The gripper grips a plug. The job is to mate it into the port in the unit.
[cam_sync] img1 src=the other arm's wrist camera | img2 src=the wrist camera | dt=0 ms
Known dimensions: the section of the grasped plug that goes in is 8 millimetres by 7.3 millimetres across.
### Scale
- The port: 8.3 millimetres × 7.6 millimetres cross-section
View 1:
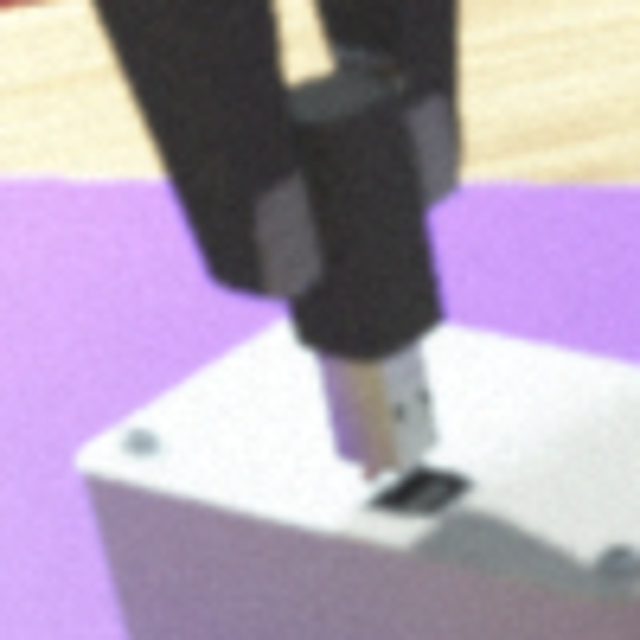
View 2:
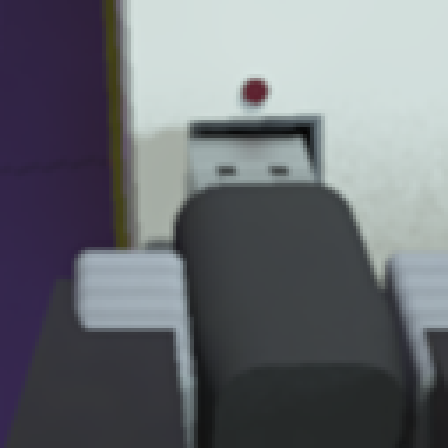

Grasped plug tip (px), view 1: (393, 453)
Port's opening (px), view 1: (422, 492)
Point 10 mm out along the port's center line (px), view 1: (403, 396)
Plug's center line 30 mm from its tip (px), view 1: (334, 145)
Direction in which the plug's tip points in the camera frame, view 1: [0.10, 0.84, 0.54]
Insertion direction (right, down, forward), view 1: [0.11, 0.83, 0.55]
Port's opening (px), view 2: (256, 173)
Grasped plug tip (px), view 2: (242, 185)
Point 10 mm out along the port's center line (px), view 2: (269, 234)
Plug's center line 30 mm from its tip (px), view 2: (297, 404)
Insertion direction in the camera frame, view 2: [-0.02, -0.44, 0.90]
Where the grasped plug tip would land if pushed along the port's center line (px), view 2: (236, 159)
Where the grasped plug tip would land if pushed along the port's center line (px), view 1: (402, 496)
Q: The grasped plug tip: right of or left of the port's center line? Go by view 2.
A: Left
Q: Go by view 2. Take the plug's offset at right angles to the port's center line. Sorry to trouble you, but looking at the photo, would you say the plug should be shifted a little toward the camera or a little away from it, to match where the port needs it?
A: away
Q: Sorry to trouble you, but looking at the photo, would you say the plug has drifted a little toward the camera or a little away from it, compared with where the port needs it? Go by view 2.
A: toward
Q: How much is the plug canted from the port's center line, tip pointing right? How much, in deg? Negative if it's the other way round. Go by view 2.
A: -1.2
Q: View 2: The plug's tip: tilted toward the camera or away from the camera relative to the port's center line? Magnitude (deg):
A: 0.0°
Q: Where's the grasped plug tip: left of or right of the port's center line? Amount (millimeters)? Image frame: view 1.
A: Left, 2 mm
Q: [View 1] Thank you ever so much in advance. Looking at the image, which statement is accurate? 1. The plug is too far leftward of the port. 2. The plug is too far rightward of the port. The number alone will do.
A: 1
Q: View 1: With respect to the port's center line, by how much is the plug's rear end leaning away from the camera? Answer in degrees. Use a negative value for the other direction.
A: 1.0
